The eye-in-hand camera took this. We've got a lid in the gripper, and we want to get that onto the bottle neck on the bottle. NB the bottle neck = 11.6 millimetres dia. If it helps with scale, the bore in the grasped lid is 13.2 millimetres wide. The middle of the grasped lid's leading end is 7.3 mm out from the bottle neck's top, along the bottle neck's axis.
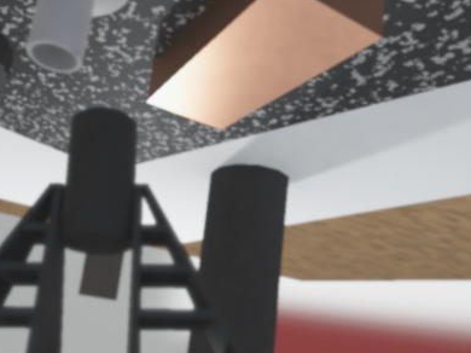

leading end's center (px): (104, 126)
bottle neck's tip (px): (54, 57)
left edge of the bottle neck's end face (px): (26, 50)
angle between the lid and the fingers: 0°
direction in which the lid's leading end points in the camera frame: [0.02, -0.94, 0.34]
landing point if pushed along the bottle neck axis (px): (109, 97)
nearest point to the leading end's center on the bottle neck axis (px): (47, 89)
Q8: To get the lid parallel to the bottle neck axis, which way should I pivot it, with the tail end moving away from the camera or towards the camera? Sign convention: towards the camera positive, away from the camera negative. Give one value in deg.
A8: -10
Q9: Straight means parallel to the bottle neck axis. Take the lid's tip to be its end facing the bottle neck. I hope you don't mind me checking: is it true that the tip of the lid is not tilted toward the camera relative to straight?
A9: Yes
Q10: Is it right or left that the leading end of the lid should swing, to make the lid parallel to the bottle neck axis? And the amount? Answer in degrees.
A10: right, 5°
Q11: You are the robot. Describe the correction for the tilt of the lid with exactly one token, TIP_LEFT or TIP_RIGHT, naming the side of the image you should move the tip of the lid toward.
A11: TIP_RIGHT
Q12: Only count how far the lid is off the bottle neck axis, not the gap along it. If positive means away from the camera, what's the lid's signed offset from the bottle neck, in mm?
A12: +11.1 mm
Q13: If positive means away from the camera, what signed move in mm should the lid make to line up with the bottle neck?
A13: -11.1 mm
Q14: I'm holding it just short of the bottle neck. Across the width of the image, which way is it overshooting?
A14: To the right.
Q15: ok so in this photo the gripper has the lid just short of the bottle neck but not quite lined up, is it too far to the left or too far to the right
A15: too far to the right
